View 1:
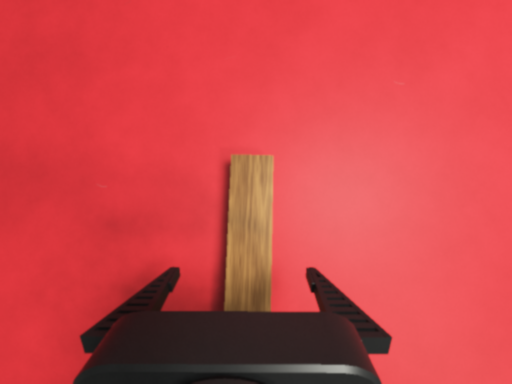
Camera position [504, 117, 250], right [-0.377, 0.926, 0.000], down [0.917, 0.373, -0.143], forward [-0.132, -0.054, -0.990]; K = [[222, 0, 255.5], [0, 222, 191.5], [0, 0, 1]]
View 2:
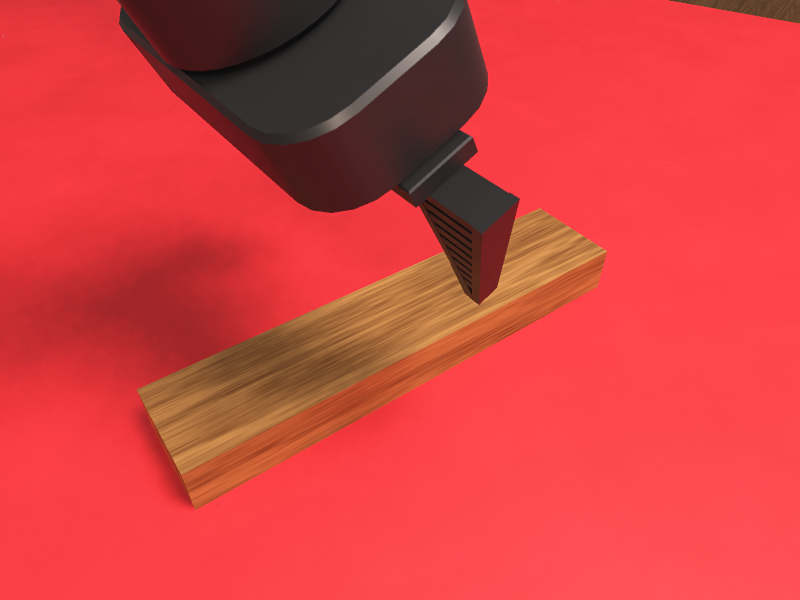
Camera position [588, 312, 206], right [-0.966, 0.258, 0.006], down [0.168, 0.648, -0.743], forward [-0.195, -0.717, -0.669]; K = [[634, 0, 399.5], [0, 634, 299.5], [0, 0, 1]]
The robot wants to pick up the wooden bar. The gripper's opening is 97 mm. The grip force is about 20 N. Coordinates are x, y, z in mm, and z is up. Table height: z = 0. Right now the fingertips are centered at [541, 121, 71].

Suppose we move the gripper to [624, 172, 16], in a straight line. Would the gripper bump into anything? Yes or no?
No

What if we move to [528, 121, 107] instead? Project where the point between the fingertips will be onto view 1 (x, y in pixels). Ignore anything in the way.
[248, 262]

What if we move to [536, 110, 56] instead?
[234, 256]
